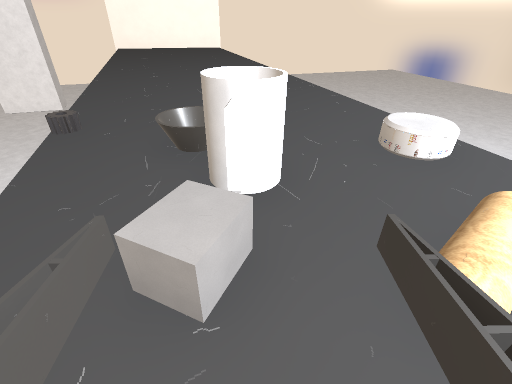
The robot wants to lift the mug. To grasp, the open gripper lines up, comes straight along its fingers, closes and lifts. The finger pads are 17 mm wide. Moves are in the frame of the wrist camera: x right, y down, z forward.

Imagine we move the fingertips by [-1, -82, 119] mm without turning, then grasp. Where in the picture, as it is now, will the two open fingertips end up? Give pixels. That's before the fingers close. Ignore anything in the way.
[185, 111] and [314, 112]

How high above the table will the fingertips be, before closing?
73 mm

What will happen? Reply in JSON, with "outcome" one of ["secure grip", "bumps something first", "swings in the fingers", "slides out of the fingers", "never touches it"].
{"outcome": "secure grip"}
